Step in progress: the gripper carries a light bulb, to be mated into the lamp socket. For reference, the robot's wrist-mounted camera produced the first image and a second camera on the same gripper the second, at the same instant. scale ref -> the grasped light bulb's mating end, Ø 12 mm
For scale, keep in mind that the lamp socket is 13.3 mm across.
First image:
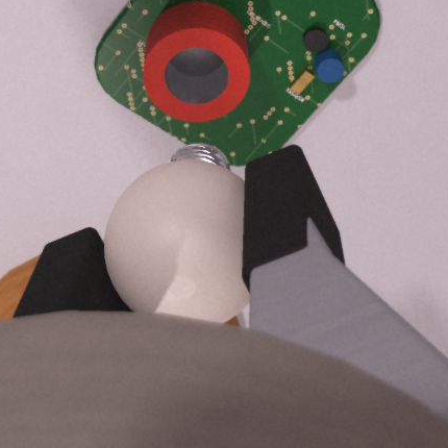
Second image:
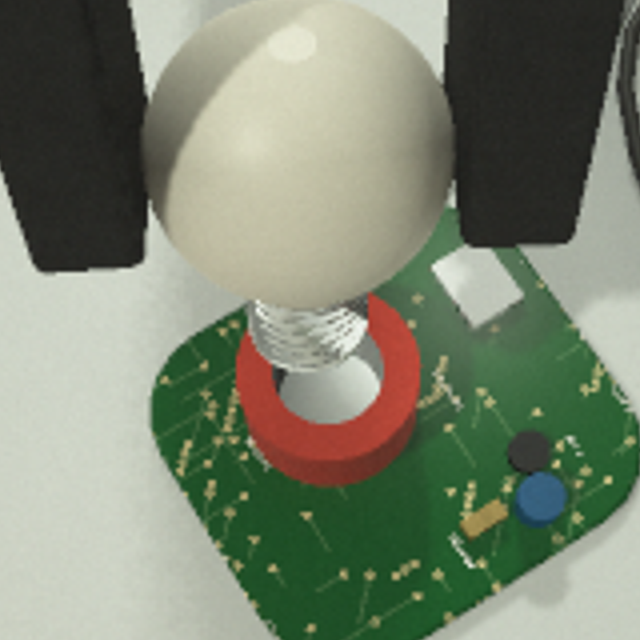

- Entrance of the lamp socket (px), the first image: (196, 76)
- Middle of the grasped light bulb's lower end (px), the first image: (199, 171)
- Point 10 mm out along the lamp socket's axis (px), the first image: (196, 100)
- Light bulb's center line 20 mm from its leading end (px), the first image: (191, 222)
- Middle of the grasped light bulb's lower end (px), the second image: (307, 323)
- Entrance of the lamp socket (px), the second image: (327, 370)
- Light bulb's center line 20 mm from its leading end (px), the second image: (301, 202)
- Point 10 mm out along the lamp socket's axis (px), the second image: (325, 342)
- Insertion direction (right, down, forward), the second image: [0.03, 0.32, 0.95]
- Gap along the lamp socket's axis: 27.8 mm
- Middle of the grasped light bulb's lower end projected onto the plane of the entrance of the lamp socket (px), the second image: (317, 405)
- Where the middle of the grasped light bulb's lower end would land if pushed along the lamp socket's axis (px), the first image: (199, 95)
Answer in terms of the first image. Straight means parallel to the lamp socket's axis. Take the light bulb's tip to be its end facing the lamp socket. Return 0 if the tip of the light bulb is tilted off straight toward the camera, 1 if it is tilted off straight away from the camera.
1
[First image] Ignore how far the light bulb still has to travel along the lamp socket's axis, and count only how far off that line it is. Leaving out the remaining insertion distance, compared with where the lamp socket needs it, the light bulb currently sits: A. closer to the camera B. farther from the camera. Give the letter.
B
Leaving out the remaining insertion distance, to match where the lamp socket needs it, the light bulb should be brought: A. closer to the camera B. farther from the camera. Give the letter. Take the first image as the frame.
A
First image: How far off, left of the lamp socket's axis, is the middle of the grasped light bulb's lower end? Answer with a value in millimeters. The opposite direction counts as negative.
-0.5
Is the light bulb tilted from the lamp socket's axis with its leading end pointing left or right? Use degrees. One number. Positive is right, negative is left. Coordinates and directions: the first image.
4
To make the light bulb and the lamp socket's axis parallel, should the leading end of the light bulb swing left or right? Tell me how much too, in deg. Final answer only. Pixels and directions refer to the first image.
4° left
